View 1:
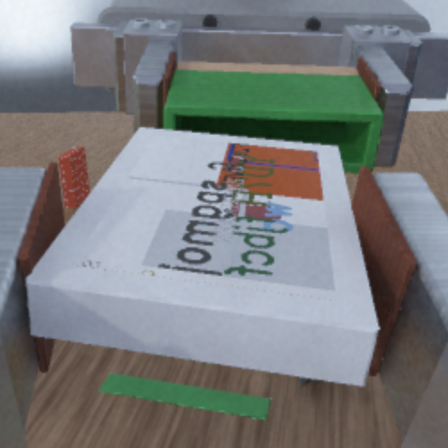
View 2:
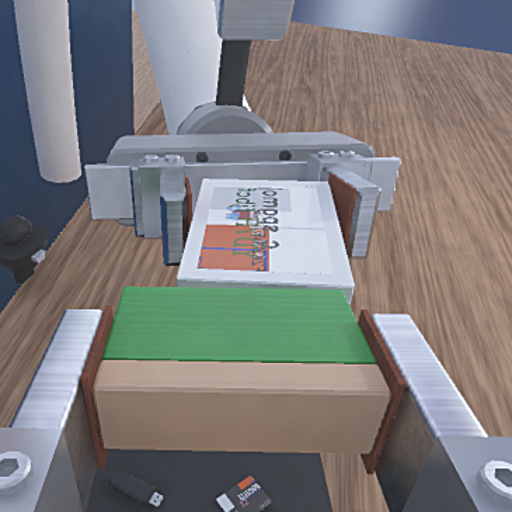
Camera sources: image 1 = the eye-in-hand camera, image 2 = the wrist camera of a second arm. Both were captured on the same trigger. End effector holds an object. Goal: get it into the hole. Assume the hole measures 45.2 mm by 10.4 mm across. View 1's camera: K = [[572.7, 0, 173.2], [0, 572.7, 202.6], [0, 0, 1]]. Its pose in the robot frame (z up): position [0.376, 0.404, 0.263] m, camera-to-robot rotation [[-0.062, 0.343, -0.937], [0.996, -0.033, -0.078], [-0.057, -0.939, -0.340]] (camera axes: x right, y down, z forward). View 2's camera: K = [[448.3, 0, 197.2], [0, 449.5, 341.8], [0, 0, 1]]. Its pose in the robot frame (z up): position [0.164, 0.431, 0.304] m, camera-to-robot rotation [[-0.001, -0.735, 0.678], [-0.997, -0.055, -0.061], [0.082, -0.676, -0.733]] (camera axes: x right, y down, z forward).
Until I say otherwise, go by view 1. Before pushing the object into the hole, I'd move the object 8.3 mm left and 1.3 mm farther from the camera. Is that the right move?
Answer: Not yet. That move goes the wrong way. Swing the object's back end 4.6° right and 6.0° farther from the camera, pivoting on its leading end. Shift the object 8.3 mm right and 1.3 mm farther from the camera. Then push it straight in.
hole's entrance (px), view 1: [270, 140]
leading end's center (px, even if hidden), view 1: [234, 155]
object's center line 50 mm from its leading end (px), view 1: [206, 272]
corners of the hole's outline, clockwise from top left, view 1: [175, 116], [371, 124], [363, 164], [175, 156]
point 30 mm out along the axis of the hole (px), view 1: [279, 205]
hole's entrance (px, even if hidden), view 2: [231, 316]
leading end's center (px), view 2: [262, 297]
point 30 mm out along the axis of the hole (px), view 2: [227, 260]
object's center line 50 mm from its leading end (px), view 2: [263, 210]
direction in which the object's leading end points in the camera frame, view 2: [-0.11, 0.66, -0.74]
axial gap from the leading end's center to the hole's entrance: 8.8 mm
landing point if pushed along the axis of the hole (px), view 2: [266, 316]
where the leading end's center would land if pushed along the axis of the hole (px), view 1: [234, 138]
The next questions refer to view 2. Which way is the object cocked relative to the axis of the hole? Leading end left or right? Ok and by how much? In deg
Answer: left, 6.3°
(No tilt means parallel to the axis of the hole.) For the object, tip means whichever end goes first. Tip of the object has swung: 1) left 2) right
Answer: 1
